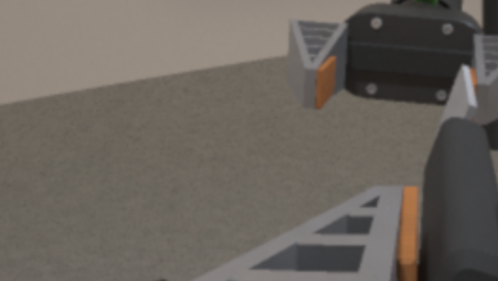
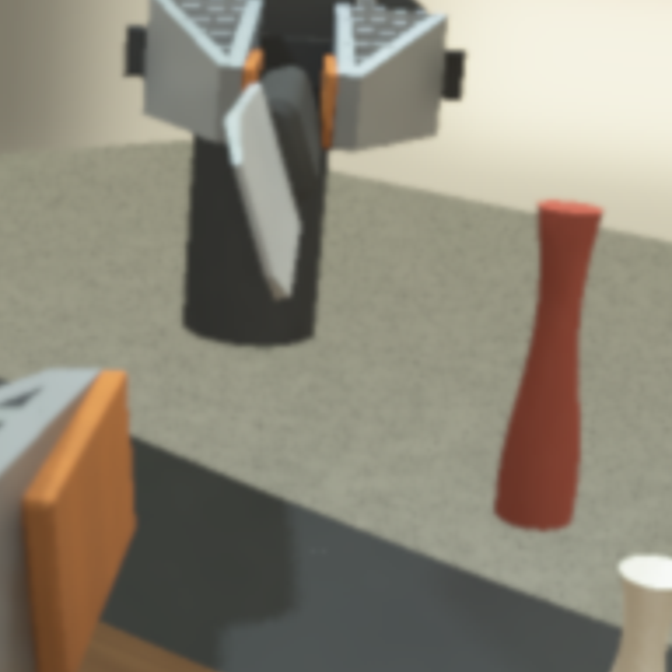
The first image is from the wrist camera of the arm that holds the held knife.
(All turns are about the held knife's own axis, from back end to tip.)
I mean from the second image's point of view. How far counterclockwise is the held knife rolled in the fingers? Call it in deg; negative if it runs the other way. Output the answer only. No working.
20
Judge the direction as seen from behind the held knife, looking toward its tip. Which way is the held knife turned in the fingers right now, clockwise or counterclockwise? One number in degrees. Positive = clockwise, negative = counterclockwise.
20
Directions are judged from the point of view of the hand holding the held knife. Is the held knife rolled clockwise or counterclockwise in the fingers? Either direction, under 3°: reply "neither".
clockwise
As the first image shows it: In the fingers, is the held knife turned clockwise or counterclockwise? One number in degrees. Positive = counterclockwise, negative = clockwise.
-20
